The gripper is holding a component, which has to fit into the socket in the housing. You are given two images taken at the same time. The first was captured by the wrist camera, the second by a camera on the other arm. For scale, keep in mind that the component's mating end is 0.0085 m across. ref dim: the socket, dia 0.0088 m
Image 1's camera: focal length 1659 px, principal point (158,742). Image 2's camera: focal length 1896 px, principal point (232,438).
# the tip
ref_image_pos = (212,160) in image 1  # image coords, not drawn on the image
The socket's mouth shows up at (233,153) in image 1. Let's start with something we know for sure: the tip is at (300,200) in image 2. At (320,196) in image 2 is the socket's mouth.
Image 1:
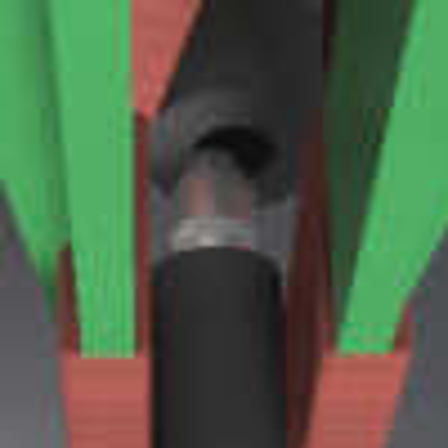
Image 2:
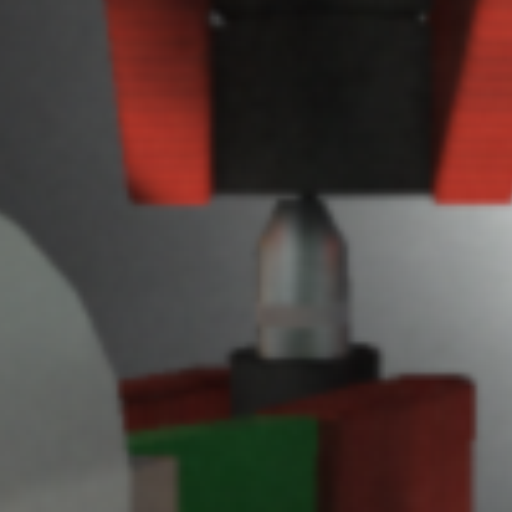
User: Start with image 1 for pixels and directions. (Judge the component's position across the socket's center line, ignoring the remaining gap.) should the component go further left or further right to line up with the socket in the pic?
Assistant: further right

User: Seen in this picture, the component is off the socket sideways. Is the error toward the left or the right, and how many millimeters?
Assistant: Toward the left, 2 mm

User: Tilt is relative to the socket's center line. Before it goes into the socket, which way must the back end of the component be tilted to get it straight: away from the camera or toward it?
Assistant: The back end must be tilted 5° toward the camera.
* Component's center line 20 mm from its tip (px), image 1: (215,337)
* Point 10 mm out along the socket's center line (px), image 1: (236,236)
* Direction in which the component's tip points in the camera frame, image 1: [-0.01, -0.97, 0.23]
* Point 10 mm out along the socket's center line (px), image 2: (320,309)
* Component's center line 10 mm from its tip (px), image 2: (303,311)
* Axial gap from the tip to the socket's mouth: 0 mm
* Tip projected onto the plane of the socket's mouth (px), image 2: (300,196)
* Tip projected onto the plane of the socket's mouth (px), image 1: (211,157)

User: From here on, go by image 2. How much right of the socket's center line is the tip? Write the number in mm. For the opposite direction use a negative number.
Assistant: -2

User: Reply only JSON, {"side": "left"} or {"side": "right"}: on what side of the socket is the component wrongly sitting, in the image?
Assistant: {"side": "left"}
